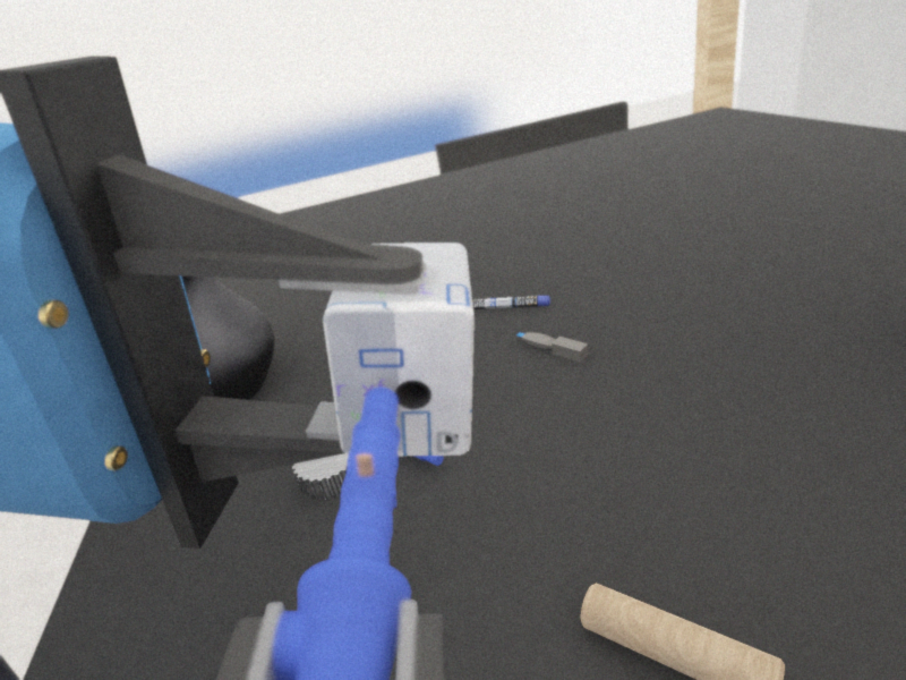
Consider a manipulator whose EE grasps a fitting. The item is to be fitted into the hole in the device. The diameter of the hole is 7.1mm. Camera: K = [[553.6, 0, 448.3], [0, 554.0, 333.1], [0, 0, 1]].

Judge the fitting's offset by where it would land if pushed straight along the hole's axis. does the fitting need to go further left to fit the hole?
no
